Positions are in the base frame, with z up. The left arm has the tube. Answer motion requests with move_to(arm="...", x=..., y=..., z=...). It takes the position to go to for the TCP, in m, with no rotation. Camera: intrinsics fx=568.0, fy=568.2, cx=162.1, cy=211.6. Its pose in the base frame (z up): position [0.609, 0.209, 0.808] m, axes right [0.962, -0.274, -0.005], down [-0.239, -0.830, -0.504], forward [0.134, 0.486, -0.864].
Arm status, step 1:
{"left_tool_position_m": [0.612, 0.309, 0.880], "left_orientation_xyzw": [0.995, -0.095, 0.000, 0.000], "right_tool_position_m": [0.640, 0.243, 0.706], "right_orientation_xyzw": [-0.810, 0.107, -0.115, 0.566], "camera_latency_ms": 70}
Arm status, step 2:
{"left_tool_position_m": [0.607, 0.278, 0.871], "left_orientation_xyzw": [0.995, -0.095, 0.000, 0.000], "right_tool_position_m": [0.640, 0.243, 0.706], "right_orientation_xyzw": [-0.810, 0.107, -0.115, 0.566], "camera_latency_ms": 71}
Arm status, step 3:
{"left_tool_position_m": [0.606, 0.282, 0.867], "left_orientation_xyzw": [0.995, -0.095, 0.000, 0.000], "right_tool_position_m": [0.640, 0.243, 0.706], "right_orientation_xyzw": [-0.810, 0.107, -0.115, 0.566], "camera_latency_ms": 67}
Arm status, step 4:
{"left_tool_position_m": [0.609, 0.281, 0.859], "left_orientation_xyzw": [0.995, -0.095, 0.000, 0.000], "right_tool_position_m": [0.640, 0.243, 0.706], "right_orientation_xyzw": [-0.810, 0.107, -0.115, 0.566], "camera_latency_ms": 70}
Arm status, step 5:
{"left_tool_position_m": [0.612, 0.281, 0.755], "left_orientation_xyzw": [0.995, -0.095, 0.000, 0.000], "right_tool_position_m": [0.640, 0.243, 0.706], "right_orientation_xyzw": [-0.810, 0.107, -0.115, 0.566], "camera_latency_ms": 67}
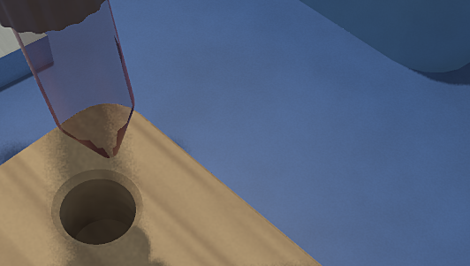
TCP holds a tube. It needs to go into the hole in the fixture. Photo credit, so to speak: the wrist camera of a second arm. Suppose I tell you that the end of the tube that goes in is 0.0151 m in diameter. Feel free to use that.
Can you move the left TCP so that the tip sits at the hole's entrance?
move_to(arm="left", x=0.607, y=0.283, z=0.731)
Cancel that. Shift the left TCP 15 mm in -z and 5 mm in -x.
move_to(arm="left", x=0.607, y=0.281, z=0.740)
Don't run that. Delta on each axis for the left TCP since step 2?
[0.005, 0.003, -0.116]
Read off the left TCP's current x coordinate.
0.612 m
